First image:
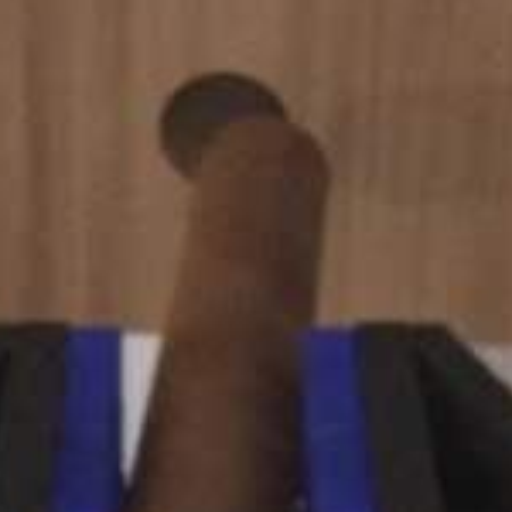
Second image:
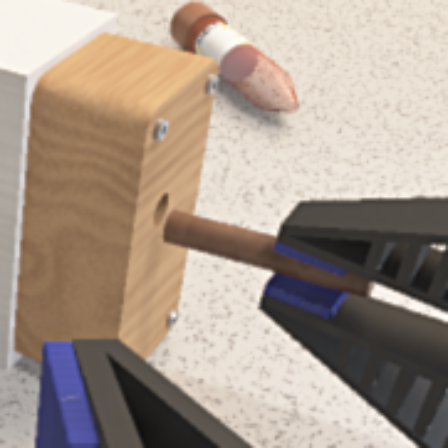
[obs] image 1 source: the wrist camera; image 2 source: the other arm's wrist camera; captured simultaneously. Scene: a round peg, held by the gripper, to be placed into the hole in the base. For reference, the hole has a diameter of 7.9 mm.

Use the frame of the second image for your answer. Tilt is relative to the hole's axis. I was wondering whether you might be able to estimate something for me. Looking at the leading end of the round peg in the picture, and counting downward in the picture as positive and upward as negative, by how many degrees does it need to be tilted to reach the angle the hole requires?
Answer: -4°
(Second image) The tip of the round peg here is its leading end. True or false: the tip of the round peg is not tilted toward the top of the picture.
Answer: True
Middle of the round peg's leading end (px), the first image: x=265, y=175
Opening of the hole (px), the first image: x=224, y=131
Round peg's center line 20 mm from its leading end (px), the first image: x=235, y=358
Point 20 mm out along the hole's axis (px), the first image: x=211, y=311
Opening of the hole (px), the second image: x=161, y=209
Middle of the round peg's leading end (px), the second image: x=169, y=226
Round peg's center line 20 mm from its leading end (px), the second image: x=259, y=250
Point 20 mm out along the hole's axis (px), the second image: x=248, y=238
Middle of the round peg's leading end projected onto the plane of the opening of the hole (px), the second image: x=157, y=222
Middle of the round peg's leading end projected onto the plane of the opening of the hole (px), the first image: x=266, y=151
